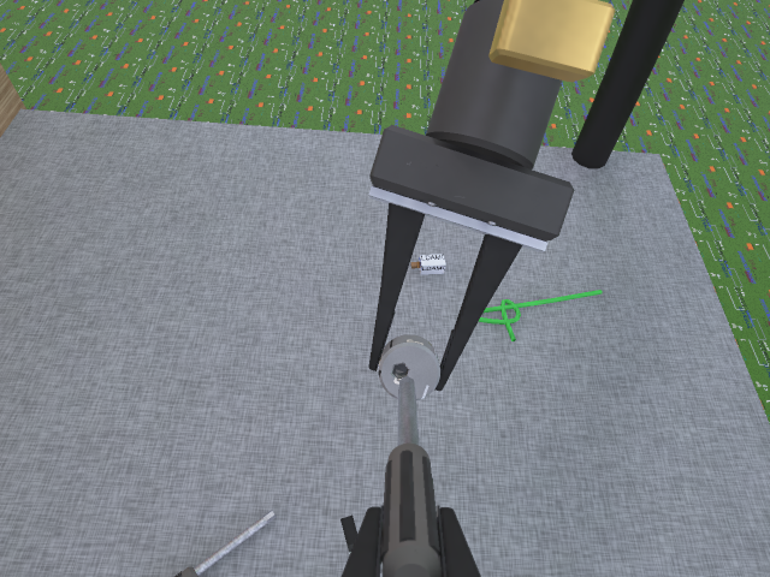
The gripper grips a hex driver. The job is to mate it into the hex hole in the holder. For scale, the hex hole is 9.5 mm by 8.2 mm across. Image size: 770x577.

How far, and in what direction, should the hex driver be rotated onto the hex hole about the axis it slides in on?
18 degrees clockwise

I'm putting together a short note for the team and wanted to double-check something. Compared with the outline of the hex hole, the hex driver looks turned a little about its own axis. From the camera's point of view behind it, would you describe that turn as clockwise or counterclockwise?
Counterclockwise

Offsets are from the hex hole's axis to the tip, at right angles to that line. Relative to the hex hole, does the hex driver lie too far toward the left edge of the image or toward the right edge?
It lies too far toward the right edge.

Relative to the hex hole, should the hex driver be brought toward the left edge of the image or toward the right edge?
It should be brought toward the left edge.

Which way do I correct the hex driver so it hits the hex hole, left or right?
left
